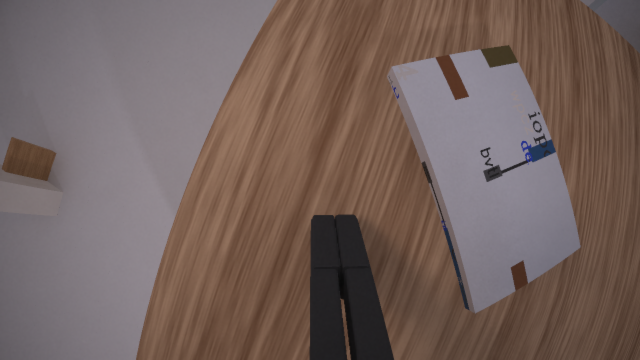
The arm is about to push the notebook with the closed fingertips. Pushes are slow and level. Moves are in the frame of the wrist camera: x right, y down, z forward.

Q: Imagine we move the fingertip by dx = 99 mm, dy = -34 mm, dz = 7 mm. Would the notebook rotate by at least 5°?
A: No.

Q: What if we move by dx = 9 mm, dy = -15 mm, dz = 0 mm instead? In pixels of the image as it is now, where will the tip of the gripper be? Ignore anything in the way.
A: [353, 197]
